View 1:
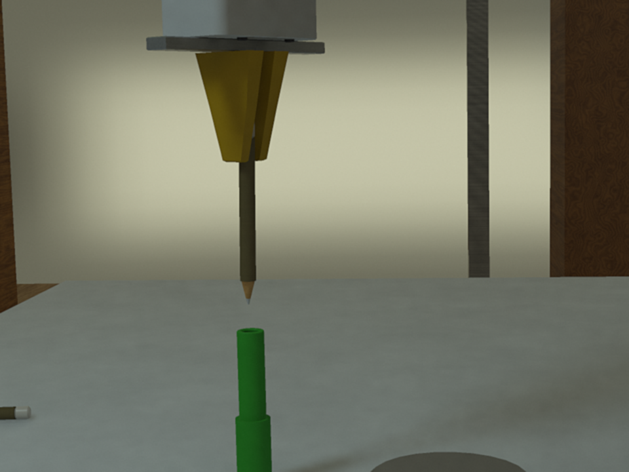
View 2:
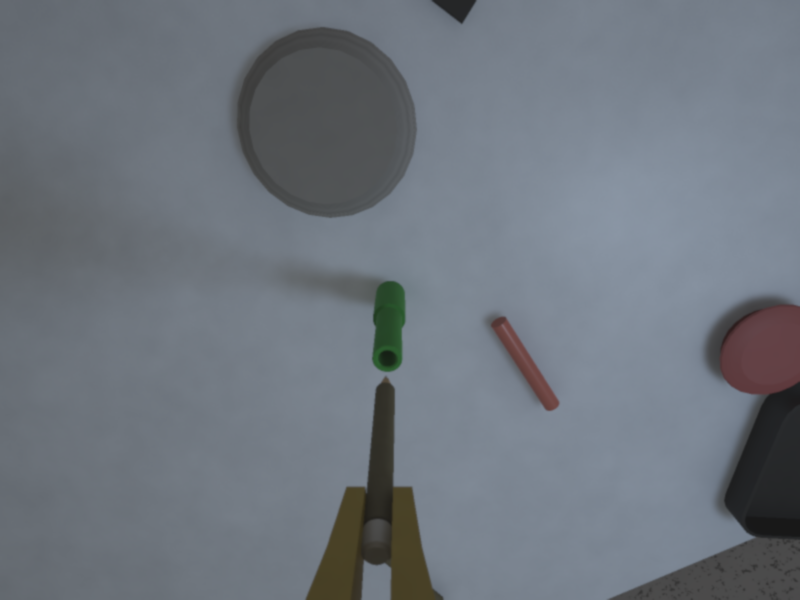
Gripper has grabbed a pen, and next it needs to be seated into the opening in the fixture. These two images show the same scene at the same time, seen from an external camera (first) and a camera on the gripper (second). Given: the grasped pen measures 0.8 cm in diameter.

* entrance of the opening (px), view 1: (250, 330)
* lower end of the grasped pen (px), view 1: (248, 304)
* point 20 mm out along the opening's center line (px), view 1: (249, 291)
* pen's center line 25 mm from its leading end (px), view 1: (247, 254)
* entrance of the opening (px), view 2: (387, 359)
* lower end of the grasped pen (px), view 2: (386, 376)
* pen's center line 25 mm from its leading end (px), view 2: (384, 408)
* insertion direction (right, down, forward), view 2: [0.00, -0.37, 0.93]
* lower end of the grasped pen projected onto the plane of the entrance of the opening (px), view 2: (386, 361)
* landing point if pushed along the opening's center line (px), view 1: (249, 330)
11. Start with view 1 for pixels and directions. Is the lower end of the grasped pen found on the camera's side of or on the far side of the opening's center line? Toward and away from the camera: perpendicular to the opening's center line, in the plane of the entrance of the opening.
far side
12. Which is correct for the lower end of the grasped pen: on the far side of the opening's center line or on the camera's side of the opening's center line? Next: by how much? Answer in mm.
1 mm to the far side
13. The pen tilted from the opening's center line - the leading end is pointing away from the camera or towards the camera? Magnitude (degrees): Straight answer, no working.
1.0 degrees away
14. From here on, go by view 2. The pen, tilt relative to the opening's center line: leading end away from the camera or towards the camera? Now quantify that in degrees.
1.5 degrees away
